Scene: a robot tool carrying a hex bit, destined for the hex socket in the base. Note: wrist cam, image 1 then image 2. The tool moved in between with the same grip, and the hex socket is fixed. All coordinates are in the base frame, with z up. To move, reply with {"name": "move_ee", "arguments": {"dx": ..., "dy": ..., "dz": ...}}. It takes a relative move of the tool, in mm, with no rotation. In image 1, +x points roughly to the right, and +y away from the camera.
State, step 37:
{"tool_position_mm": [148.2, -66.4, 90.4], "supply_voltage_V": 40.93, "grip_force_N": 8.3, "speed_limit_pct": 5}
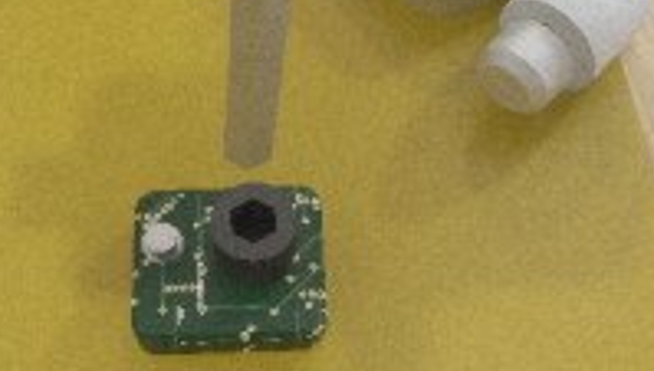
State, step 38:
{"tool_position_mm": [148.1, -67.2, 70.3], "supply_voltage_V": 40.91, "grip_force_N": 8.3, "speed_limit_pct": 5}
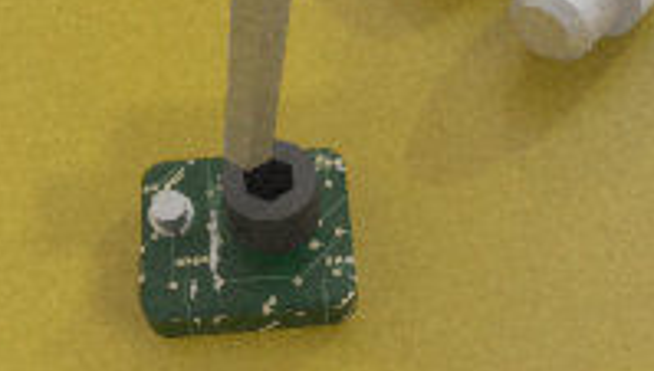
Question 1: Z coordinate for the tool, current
70.3 mm
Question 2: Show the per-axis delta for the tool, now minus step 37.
[-0.1, -0.8, -20.1]
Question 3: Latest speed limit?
5%
